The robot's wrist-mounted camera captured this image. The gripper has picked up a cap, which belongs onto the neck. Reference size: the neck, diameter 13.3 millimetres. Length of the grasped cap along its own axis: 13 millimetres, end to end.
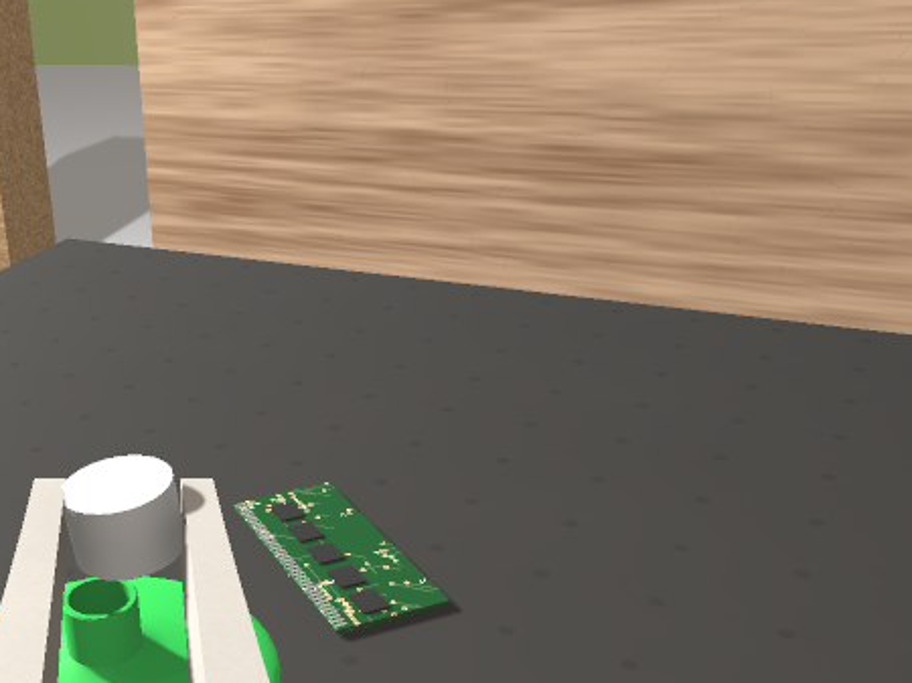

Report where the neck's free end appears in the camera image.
[99, 596]
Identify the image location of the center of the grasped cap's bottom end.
[130, 549]
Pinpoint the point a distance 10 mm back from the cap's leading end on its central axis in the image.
[119, 497]
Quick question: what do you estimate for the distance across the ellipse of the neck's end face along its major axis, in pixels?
77
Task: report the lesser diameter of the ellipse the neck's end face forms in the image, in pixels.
43
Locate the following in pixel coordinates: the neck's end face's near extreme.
[101, 619]
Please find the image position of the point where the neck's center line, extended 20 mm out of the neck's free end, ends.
[87, 494]
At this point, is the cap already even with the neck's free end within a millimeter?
No
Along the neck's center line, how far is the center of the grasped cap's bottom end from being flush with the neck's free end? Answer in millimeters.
9.8 mm
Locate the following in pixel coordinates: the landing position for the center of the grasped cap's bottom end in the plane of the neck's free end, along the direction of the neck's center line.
[135, 598]
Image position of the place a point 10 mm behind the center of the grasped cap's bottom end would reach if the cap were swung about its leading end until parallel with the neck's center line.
[125, 496]
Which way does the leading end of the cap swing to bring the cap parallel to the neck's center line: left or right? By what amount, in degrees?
6° left
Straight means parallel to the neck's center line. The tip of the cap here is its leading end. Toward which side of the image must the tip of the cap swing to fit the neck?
Left
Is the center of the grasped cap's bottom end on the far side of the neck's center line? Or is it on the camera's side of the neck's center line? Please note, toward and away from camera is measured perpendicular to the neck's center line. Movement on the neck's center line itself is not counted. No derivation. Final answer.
Camera's side
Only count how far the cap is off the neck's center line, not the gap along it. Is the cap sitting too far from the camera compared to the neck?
No
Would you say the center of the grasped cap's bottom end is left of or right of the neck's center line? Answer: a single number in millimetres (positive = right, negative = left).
6.1
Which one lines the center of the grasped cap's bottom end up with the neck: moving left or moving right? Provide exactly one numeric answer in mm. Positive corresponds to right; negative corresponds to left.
-6.1
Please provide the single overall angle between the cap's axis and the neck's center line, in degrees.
6
